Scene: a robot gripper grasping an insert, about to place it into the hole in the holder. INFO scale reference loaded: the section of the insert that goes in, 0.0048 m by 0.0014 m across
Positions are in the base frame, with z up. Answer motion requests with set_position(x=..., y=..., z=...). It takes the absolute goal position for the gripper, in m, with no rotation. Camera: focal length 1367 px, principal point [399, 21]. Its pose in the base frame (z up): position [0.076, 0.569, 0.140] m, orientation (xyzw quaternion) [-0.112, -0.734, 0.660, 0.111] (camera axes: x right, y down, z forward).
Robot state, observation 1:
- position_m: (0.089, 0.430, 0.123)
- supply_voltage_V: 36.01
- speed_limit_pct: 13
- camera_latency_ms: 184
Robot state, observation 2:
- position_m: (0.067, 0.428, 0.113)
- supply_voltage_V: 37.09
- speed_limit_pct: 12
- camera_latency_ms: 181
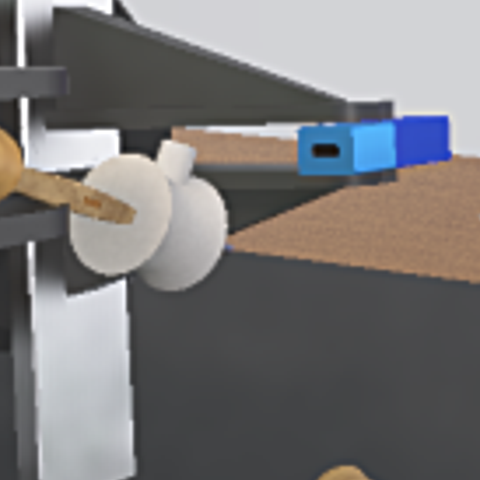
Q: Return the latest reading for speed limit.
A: 12%
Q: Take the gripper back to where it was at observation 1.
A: set_position(x=0.089, y=0.430, z=0.123)
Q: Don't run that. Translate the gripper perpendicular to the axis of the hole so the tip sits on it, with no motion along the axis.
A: set_position(x=0.072, y=0.421, z=0.121)
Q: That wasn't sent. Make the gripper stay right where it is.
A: set_position(x=0.067, y=0.428, z=0.113)
